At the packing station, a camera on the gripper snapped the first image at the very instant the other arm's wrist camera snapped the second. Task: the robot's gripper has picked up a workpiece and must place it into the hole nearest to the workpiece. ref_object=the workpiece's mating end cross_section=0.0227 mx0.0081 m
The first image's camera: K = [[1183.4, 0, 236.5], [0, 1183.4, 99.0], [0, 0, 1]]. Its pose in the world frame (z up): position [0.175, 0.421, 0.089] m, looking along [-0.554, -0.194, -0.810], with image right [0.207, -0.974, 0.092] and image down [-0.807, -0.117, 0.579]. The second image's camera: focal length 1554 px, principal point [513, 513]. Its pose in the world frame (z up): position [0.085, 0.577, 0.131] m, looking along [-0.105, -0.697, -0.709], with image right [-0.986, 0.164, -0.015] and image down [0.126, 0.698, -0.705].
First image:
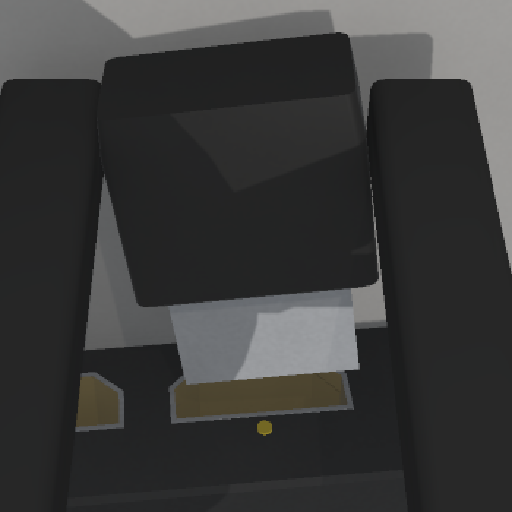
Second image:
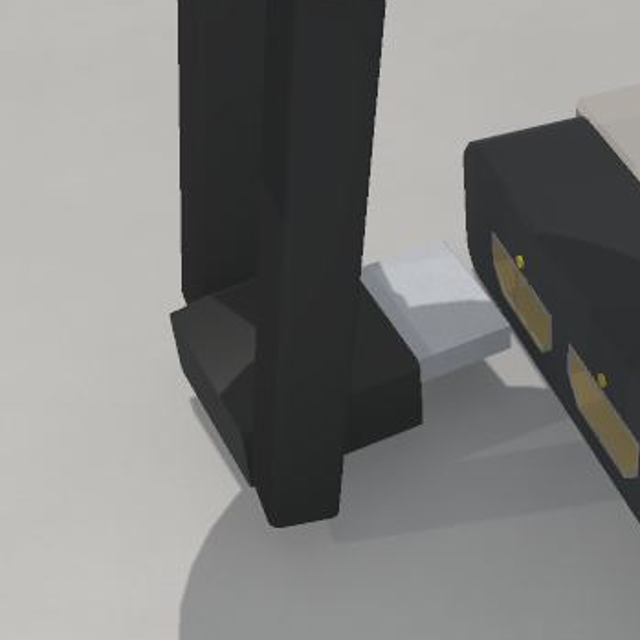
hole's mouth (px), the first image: [258, 387]
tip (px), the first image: [271, 355]
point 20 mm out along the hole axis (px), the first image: [258, 281]
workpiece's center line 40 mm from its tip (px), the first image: [231, 111]
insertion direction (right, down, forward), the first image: [0.01, 0.81, 0.58]
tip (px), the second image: [476, 299]
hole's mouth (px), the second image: [521, 298]
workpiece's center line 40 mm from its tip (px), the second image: [241, 387]
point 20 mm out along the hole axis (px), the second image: [402, 329]
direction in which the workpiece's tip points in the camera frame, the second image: [0.87, -0.37, 0.31]
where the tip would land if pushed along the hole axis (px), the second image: [517, 289]
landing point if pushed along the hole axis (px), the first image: [271, 389]
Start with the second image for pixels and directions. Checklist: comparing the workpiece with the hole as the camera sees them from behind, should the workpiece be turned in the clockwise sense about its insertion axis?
No
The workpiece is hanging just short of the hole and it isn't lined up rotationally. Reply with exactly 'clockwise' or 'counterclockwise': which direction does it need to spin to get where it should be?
counterclockwise
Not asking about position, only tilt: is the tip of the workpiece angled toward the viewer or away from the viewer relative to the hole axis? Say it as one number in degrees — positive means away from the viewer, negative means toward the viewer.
4
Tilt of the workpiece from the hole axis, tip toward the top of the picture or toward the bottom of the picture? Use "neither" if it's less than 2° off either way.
up
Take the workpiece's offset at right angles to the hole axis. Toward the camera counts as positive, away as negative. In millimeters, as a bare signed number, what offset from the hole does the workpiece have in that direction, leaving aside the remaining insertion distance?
-0.9
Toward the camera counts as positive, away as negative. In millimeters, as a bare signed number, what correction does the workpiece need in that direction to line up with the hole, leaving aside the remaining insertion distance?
0.9
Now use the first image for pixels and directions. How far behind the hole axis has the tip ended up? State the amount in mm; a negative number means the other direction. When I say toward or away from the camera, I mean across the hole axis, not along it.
-0.5
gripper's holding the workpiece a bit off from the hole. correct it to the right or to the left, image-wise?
to the left
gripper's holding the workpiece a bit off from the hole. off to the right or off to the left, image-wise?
to the right
